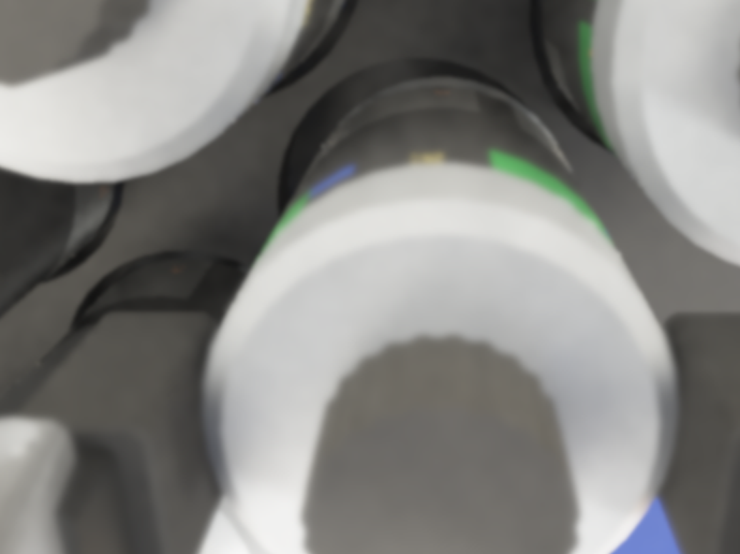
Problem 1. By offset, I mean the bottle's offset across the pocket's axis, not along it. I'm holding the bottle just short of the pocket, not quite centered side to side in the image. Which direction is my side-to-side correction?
Leftward.

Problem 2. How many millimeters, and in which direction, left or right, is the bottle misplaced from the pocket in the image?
3.1 mm, right

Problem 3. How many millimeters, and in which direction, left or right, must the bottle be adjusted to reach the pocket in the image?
3.1 mm, left
